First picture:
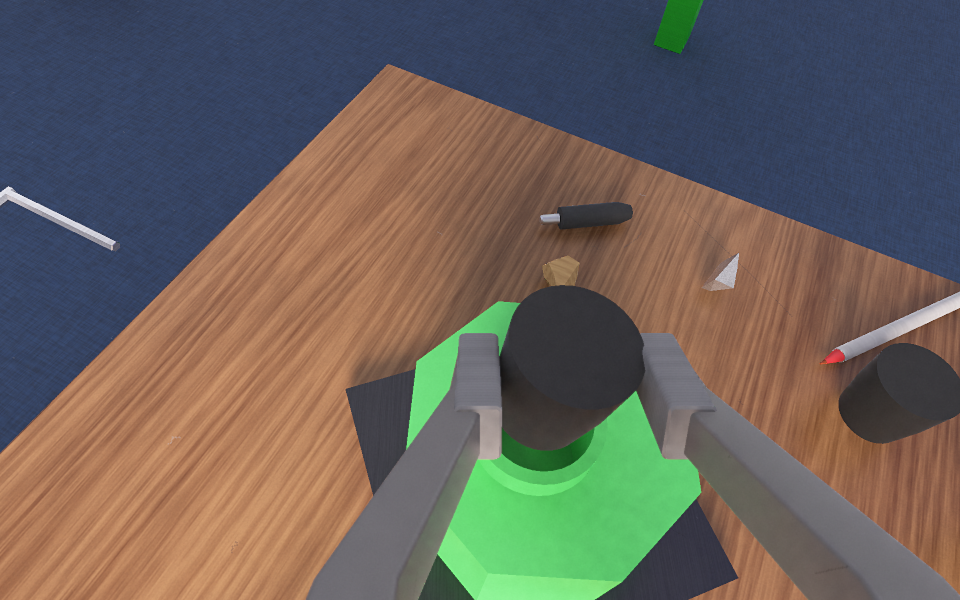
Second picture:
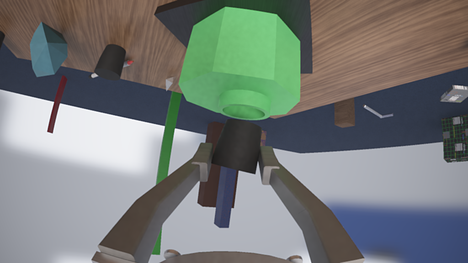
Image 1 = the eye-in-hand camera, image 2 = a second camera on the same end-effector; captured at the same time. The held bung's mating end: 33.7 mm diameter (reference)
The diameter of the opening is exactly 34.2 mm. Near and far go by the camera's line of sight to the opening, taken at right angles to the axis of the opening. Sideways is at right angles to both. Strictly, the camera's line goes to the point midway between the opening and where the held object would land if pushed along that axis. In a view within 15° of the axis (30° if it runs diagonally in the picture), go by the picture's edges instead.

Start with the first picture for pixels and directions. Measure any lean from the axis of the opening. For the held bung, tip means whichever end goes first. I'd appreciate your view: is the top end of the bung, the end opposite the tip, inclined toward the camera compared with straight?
No
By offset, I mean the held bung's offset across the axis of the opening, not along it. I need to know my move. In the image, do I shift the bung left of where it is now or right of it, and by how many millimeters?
Right of it, 1.3 mm
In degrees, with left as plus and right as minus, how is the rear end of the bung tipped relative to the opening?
-6°
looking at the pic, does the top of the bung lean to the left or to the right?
right
